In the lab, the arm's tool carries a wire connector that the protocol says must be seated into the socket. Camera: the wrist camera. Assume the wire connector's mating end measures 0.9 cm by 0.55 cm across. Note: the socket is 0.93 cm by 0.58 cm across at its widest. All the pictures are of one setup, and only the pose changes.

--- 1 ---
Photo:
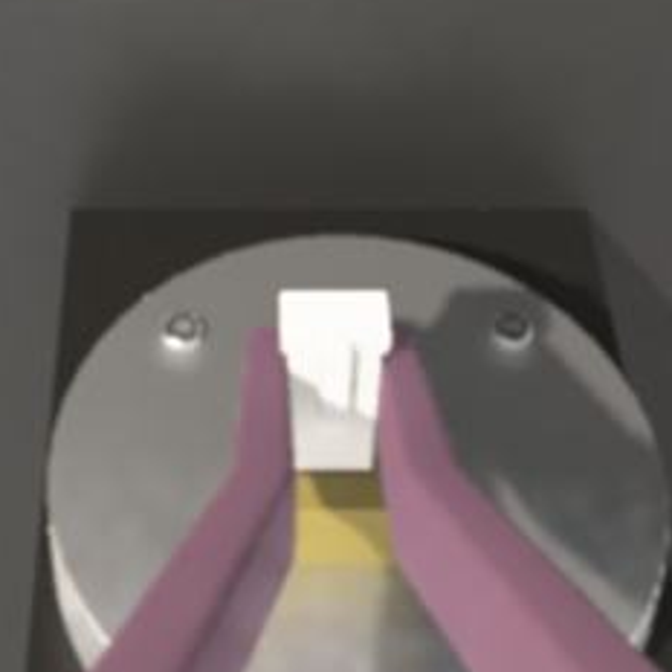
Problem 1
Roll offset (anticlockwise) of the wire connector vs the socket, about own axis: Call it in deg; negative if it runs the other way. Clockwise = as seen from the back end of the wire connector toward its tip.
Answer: 0

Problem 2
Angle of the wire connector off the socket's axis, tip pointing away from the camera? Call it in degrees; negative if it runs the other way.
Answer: 0

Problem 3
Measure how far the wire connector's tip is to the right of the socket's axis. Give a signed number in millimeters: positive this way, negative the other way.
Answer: 0
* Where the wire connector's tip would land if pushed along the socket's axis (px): (326, 450)

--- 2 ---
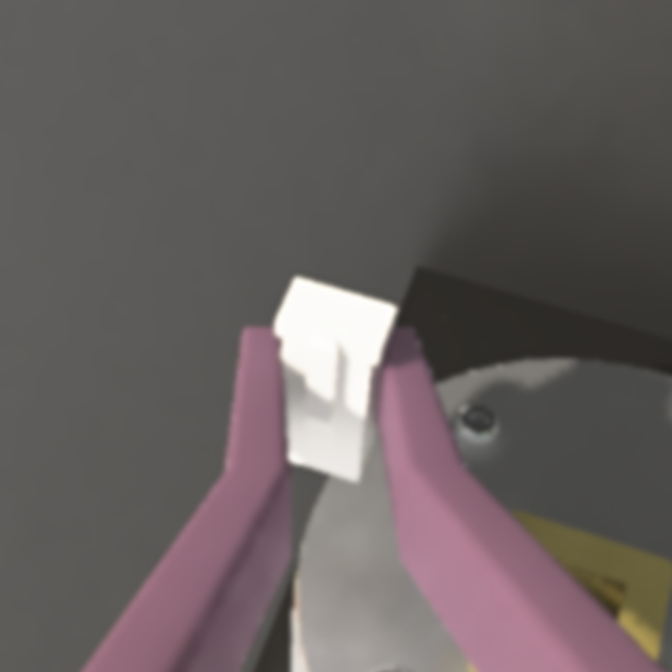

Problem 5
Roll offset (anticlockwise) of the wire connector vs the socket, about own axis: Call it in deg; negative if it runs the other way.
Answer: 1

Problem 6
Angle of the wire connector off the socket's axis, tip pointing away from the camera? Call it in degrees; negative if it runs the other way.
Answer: -1

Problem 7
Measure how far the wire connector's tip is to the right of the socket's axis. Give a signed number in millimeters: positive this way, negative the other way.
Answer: -28
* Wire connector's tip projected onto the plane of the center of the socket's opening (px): (322, 496)

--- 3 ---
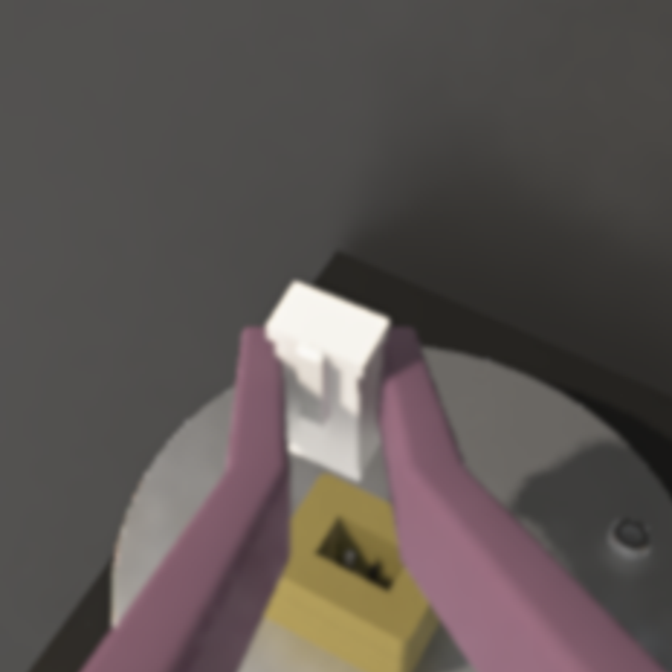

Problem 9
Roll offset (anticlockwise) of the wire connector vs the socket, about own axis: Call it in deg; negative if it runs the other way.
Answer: 2

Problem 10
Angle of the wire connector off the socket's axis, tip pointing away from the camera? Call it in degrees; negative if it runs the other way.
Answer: 4

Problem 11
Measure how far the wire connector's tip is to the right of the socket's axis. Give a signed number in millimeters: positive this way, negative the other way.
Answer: -4
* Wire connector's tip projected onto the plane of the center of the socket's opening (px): (326, 534)

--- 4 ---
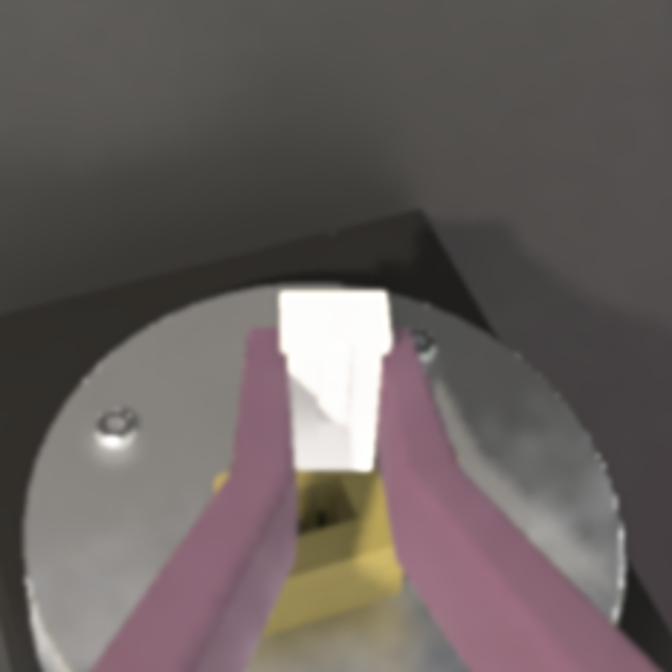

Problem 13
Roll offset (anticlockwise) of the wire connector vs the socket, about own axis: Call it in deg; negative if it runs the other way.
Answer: -19

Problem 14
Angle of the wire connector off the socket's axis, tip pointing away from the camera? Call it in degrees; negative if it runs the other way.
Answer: 0

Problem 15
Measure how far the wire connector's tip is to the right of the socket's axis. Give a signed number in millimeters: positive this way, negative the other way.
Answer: 1
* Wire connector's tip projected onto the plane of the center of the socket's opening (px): (322, 507)

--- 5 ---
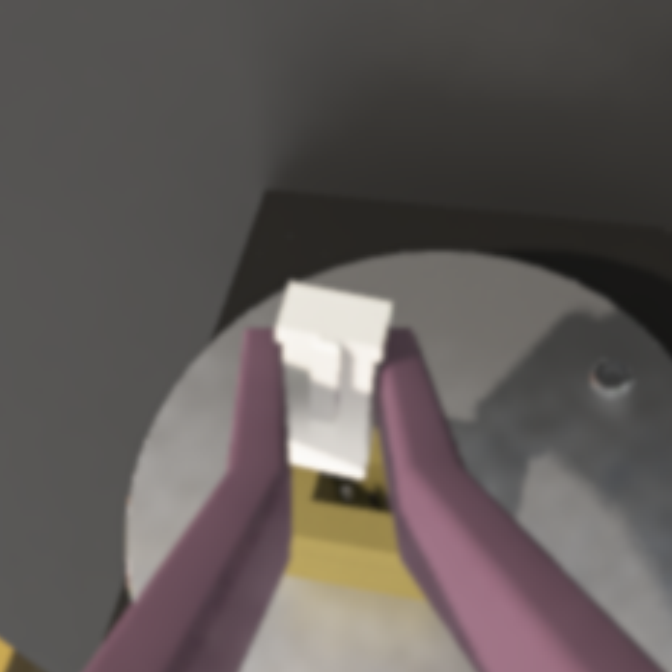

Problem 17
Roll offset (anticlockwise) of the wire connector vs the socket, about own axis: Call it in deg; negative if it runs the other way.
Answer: 3

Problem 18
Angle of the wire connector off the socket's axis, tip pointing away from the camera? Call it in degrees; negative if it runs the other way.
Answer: -1

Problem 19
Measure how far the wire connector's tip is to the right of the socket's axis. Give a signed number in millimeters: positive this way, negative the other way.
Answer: -2
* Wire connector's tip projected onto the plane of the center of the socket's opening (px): (341, 495)

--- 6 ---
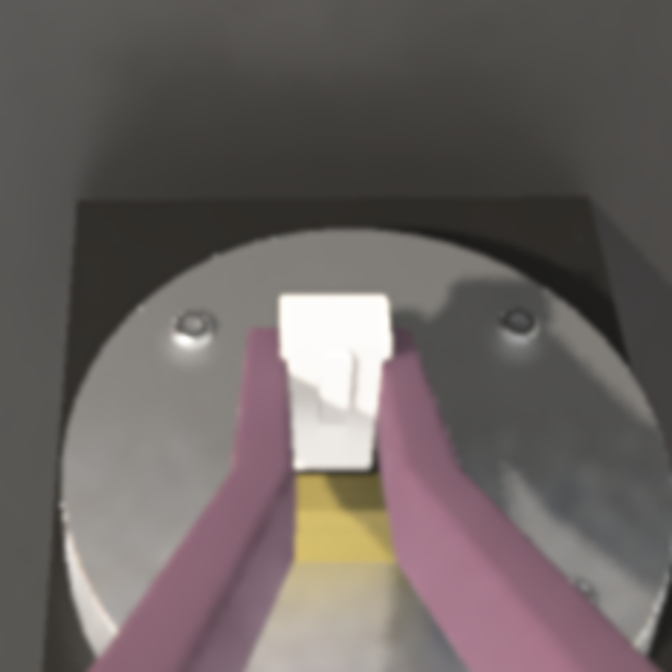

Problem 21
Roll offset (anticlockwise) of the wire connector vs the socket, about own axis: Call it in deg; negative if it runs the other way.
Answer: -1

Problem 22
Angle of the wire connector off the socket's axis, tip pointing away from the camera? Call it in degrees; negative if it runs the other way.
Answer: 1

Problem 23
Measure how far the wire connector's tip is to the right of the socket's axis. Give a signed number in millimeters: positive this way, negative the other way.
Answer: -1
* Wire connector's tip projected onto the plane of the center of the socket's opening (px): (325, 455)

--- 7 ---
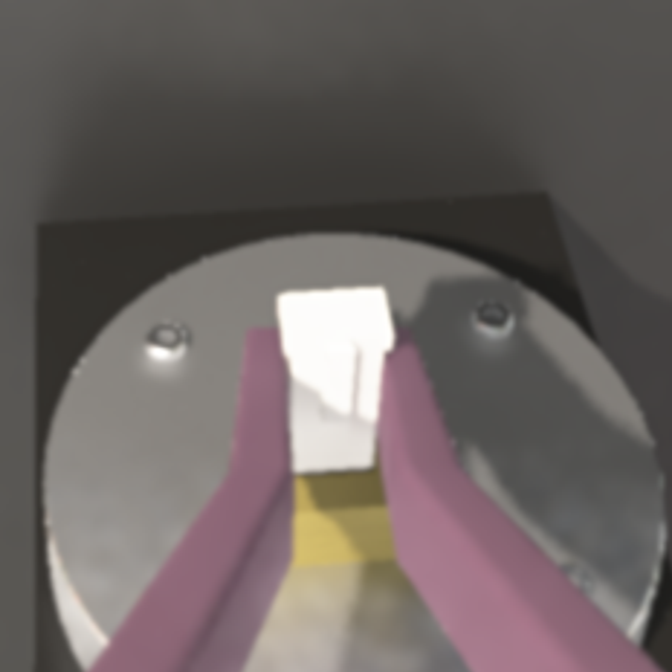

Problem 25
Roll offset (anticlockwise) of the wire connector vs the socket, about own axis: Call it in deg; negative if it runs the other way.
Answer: 0

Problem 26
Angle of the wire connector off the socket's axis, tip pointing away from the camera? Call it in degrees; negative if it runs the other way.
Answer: 0

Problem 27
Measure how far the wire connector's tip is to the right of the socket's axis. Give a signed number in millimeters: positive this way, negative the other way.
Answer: 0
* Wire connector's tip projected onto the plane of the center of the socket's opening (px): (326, 450)

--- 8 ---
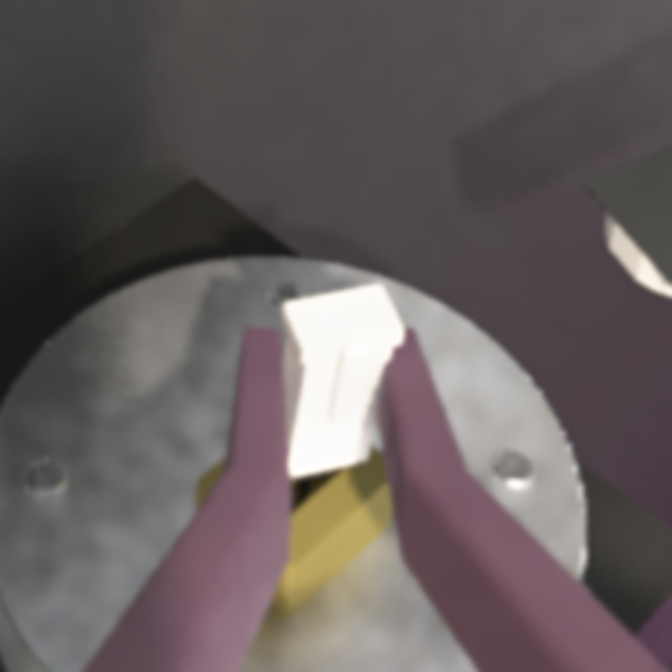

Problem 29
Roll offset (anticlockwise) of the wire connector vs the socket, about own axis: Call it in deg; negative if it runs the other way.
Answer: -27

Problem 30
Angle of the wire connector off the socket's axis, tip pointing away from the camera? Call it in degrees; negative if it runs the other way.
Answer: 2

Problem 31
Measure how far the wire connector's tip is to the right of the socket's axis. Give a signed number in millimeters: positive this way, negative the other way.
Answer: 2
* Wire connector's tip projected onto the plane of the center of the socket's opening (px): (315, 477)
